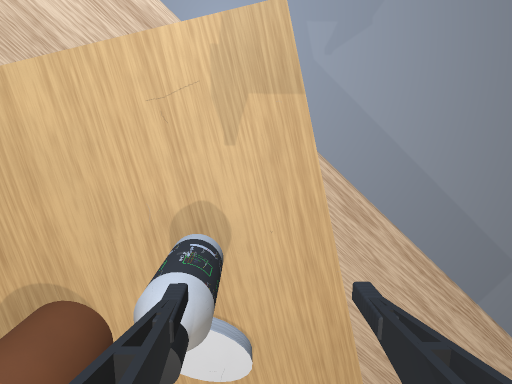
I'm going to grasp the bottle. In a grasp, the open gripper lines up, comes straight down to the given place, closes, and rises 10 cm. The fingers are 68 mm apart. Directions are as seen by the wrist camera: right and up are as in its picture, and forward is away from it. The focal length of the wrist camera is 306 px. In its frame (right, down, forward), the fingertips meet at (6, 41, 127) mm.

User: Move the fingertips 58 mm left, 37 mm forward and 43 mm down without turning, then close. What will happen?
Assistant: It's held firmly, and lifts cleanly.

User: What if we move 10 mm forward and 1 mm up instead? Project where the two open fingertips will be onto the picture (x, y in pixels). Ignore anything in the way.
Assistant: (193, 283) and (345, 282)

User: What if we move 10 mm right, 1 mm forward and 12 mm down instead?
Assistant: (212, 319) and (373, 317)
